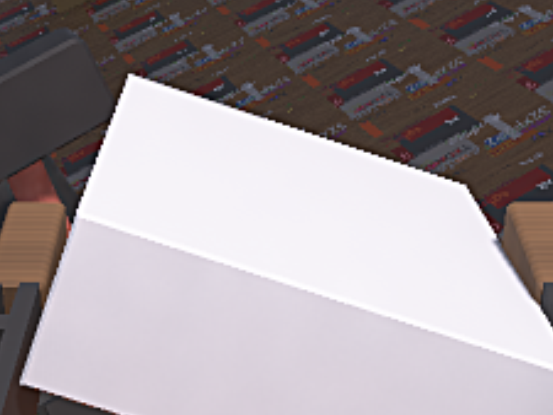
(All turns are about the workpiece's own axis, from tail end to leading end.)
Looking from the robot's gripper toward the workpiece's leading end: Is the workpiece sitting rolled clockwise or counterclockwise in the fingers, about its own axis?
clockwise
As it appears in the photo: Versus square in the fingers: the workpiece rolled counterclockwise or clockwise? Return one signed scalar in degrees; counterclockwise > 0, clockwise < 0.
-19
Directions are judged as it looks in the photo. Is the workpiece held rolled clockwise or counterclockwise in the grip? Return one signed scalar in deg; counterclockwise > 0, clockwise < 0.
-19
